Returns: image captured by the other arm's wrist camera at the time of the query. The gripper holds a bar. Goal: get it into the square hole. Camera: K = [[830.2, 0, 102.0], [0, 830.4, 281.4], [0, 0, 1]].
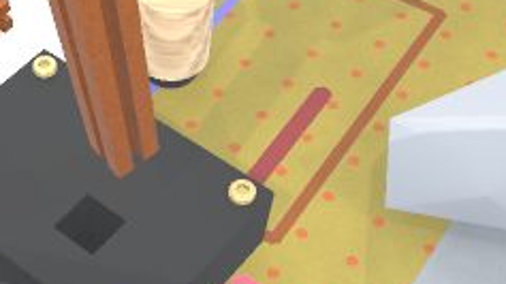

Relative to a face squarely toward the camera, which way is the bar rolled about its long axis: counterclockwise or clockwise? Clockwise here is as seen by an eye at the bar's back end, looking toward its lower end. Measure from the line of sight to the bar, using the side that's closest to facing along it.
Counterclockwise
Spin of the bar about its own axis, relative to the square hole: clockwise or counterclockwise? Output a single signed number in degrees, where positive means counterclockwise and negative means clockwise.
-13.9
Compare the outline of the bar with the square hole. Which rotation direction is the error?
Clockwise
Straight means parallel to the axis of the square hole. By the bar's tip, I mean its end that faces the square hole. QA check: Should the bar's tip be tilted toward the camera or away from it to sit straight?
The tip should be tilted 9.4° toward the camera.
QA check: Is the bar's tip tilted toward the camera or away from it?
The tip is tilted 9.4° away from the camera.
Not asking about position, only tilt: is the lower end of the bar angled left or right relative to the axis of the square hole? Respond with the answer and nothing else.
Right
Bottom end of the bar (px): (124, 147)
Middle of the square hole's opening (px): (90, 222)
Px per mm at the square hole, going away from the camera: 3.6
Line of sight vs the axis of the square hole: 34.3°
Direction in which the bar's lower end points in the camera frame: [0.13, 0.35, 0.93]
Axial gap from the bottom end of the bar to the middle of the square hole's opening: 26.1 mm
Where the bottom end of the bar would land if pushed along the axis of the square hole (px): (125, 220)
